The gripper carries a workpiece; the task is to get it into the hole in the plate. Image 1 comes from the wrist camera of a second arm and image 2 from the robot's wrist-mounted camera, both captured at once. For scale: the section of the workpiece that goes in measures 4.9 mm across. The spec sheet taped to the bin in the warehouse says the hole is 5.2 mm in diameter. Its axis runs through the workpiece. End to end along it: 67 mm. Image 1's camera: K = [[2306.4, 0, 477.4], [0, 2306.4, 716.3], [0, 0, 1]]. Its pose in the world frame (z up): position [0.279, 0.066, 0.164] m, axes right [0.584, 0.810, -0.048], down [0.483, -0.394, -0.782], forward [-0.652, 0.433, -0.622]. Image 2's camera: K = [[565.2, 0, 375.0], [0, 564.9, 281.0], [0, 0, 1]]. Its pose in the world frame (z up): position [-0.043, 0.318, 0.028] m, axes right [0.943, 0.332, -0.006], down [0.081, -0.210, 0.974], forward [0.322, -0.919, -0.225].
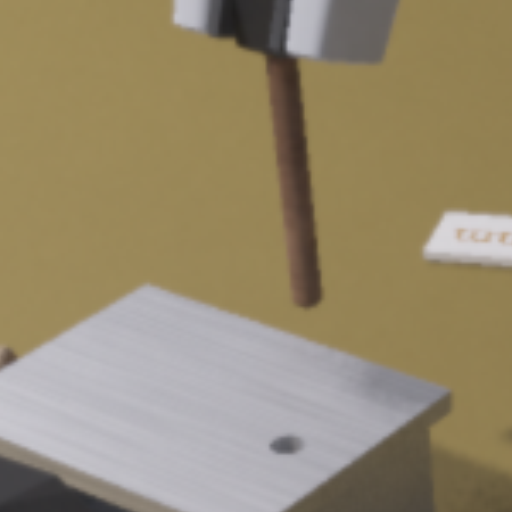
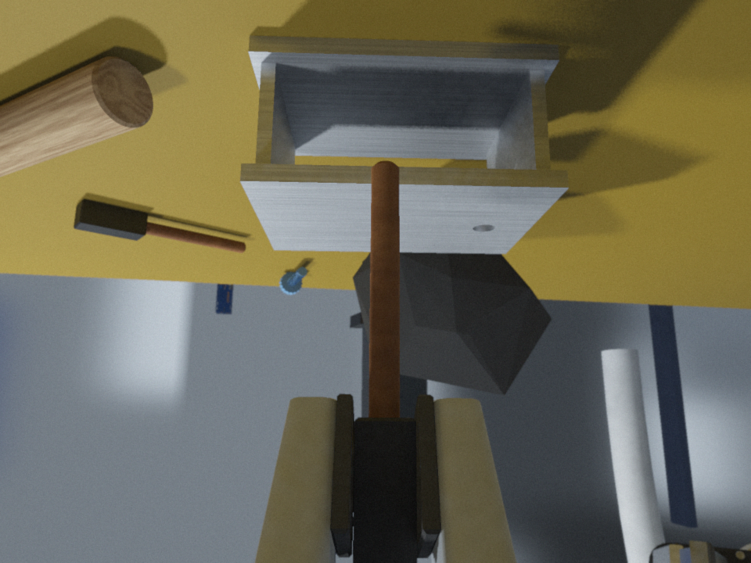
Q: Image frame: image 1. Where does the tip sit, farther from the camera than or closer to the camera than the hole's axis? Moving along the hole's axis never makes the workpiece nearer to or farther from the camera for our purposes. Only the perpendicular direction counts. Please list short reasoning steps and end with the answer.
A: Image 1: tip at [307, 303], hole at [287, 445]
Image 2: tip at [385, 164], hole at [484, 228]
Let g be the gap along the axis, d the offset away from image 1's camera, and s the offset to the right in image 1
s ≈ 5.4 mm
In image 1 it looks 22.2 mm out along the axis: 0.85 g + 0.52 d = 22.2
In image 2 it looks -12.1 mm out along the axis: 0.95 g - 0.27 d - 0.16 s = -12.1
Solving: g = 0.2 mm, d = 42.4 mm
Answer: farther

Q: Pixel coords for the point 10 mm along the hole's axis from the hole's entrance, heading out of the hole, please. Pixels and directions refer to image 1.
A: [280, 385]

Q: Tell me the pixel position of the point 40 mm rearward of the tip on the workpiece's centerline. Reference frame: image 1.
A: [282, 65]

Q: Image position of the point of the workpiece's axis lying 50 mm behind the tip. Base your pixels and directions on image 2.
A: [383, 461]

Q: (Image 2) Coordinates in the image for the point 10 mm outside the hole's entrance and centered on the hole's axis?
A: [485, 269]

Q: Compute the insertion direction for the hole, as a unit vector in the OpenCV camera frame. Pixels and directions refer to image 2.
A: [0.01, -0.97, 0.23]

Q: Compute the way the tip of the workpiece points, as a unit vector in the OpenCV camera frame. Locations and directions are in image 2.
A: [0.01, -0.97, 0.22]

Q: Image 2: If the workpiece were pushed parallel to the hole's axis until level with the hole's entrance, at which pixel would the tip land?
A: [385, 163]

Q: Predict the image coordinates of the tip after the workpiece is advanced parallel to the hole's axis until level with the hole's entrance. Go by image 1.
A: [308, 304]
